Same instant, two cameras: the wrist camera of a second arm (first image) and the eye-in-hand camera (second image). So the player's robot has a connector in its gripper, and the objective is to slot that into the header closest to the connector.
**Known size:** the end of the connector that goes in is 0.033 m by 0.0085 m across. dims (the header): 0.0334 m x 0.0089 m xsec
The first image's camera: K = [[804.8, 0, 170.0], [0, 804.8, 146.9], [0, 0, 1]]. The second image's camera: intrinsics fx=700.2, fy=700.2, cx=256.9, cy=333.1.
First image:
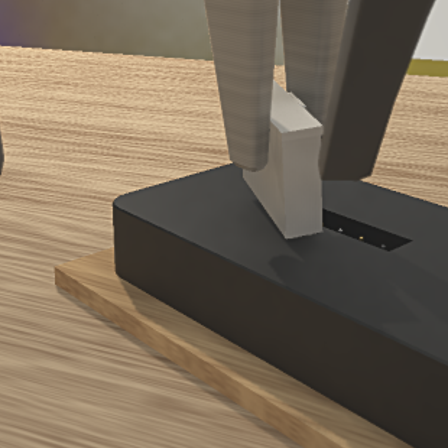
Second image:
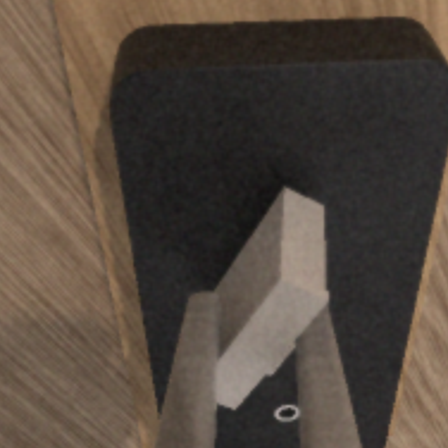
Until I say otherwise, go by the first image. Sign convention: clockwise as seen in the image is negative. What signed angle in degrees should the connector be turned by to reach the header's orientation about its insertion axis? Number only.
28
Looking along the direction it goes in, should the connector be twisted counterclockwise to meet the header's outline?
Yes.
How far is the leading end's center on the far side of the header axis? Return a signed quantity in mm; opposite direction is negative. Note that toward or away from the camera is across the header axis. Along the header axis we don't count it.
3.3
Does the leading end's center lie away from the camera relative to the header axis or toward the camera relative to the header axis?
Away
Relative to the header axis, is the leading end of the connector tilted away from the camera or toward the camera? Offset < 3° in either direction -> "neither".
Away
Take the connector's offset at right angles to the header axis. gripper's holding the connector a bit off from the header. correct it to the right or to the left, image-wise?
to the right
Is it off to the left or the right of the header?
left
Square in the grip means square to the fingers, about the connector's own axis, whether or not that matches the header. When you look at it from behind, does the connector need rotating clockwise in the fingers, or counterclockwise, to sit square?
counterclockwise
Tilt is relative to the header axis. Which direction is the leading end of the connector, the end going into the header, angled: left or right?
right
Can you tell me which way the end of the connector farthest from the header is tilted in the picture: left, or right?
Left
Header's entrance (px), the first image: (341, 224)
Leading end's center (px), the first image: (279, 203)
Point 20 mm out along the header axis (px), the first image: (345, 142)
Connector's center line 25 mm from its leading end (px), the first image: (275, 106)
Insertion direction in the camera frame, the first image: [0.01, 0.96, 0.29]
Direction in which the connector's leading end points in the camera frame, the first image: [0.09, 0.91, 0.40]
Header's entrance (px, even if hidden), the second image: (292, 291)
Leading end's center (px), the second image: (262, 254)
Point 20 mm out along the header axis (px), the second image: (304, 358)
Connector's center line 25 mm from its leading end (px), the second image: (255, 346)
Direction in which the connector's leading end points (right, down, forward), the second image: [0.06, -0.73, 0.68]
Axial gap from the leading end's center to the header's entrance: 3.0 mm
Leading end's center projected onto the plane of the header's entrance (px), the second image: (261, 245)
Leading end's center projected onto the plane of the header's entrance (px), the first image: (279, 215)
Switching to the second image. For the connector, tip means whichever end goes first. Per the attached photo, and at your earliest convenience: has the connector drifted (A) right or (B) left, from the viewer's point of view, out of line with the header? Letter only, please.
B
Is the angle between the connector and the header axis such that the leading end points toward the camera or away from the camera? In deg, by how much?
Toward, 1°
